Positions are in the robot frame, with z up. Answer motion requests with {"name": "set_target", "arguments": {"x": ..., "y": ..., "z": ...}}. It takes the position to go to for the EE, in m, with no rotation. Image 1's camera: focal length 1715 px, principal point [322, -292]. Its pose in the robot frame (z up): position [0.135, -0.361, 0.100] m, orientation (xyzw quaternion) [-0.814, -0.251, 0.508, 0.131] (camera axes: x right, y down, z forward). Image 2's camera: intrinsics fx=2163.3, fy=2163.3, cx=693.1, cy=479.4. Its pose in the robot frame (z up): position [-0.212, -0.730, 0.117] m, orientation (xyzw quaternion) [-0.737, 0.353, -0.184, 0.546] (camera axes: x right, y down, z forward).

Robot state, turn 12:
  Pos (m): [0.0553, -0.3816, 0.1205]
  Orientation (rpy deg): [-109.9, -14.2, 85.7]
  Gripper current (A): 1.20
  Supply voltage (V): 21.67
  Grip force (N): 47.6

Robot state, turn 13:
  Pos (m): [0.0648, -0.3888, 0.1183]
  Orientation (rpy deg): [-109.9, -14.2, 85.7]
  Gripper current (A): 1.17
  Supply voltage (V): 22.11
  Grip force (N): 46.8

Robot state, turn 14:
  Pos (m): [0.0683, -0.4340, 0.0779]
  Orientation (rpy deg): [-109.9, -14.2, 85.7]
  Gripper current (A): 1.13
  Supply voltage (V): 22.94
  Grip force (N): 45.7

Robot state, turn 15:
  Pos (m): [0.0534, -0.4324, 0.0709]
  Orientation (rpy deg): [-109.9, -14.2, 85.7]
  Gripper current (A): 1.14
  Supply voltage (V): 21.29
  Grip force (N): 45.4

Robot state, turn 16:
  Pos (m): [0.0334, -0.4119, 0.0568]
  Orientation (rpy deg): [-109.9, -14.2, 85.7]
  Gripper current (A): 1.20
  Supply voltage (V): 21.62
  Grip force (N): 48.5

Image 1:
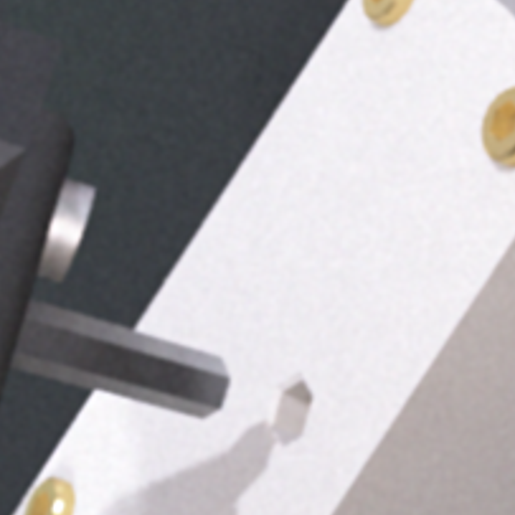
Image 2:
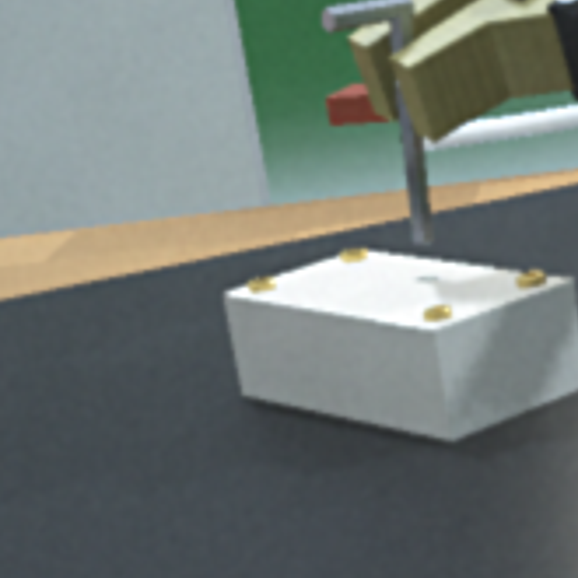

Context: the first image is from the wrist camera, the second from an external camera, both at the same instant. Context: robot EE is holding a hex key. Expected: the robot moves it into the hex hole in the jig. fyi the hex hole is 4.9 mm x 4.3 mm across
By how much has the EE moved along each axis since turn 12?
[-0.0219, -0.0303, -0.0637]
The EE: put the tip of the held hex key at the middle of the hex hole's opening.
{"name": "set_target", "arguments": {"x": 0.0328, "y": -0.4119, "z": 0.0497}}
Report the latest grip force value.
48.5 N
